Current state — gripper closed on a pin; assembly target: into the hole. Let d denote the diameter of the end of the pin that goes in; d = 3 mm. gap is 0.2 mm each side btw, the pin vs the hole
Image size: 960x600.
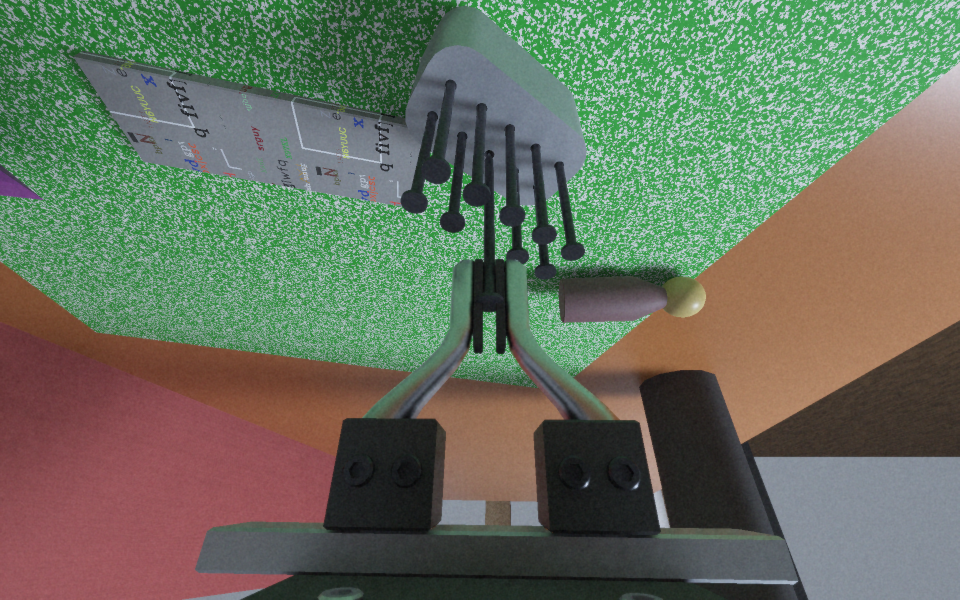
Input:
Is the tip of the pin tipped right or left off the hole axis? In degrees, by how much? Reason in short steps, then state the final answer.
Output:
Tip at (489, 153)
50 mm back along its center line: (489, 266)
If it were straight, that would be at (485, 270)
The difference has a component of 3.9 px right
At about 4.06 px/mm, that's 3.9 / 4.06 = 1.0 mm
Its tail end leans asin(1.0 / 50) = 1° that way, so its tip points left
Answer: left, 1°
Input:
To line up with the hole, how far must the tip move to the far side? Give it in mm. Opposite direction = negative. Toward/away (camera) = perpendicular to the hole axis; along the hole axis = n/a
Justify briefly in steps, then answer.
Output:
Tip at (489, 153), hole at (489, 154)
Gap along the axis ≈ 1.6 mm
Pushed straight in, it lands at (489, 151)
Its miss has a component of 3.6 px to the near side
Scale that way ≈ 2.74 px/mm
Offset = 3.6 / 2.74 = 1.3 mm
Answer: +1.3
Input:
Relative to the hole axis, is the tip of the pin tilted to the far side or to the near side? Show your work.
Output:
Tip at (489, 153)
50 mm back along its center line: (489, 266)
If it were straight, that would be at (485, 270)
The difference has a component of 4.2 px to the near side
At about 2.62 px/mm, that's 4.2 / 2.62 = 1.6 mm
Its tail end leans asin(1.6 / 50) = 2° that way, so its tip points to the far side
Answer: far side
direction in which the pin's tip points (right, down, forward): [0.01, -0.80, 0.60]
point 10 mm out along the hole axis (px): (488, 172)
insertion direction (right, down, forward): [0.03, -0.82, 0.57]
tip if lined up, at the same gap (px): (489, 157)
